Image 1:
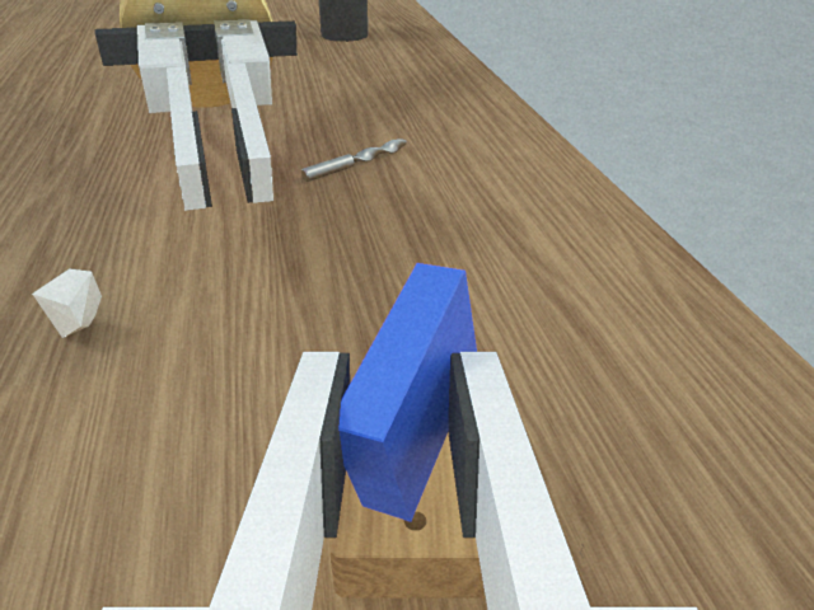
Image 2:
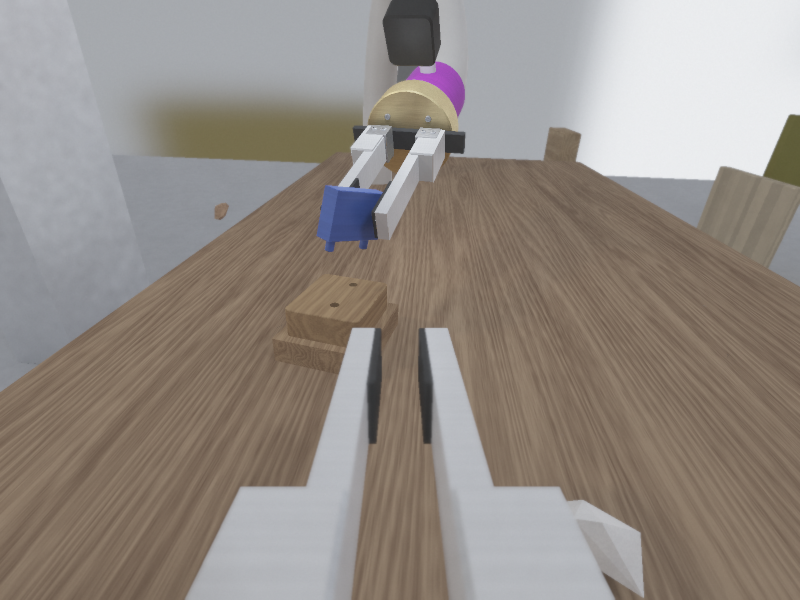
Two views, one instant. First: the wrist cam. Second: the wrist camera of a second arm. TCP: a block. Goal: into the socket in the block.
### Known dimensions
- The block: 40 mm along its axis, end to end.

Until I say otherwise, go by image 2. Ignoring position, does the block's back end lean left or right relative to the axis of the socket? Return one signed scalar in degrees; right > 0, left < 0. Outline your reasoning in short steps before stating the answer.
Leading end at (346, 249)
30 mm back along its center line: (355, 204)
If it were straight, that would be at (344, 204)
The difference has a component of 10.8 px right
At about 1.6 px/mm, that's 10.8 / 1.6 = 6.8 mm
Its back end leans asin(6.8 / 30) = 13° that way, so its leading end points left
=> +13

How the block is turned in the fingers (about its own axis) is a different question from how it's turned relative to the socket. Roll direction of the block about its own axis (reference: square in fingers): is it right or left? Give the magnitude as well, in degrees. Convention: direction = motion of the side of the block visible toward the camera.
left, 23 deg

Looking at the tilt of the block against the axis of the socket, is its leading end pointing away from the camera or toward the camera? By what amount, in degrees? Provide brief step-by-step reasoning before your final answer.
If it were straight, the block would be seen about 69° from end-on
It's seen about 74° from end-on
Its back end leans 74 - 69 = 5° away from the camera, so its leading end points toward the camera
=> toward, 5 deg

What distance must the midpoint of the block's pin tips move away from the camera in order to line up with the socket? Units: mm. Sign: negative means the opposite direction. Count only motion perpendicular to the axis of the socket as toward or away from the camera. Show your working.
Image 2: leading end at (346, 249), socket at (344, 294)
Image 1: leading end at (429, 446), socket at (414, 474)
Let g be the gap along the axis, d the offset away from image 2's camera, and s the offset to the right in image 2
s ≈ 2.6 mm
In image 2 it looks 29.4 mm out along the axis: 0.89 g + 0.46 d = 29.4
In image 1 it looks 6.6 mm out along the axis: 0.63 g - 0.69 d - 0.34 s = 6.6
Solving: g = 26.3 mm, d = 13.1 mm
=> -13.1

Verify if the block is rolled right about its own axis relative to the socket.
no
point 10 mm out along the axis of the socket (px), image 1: (414, 450)
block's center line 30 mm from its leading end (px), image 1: (409, 370)
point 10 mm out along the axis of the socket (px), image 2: (343, 280)
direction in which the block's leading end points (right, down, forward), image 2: [-0.24, 0.90, 0.36]
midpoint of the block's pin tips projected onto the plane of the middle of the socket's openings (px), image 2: (347, 285)
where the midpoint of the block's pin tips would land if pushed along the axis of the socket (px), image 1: (426, 513)

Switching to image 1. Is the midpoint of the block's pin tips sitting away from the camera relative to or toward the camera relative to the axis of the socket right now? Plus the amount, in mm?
toward, 13.0 mm
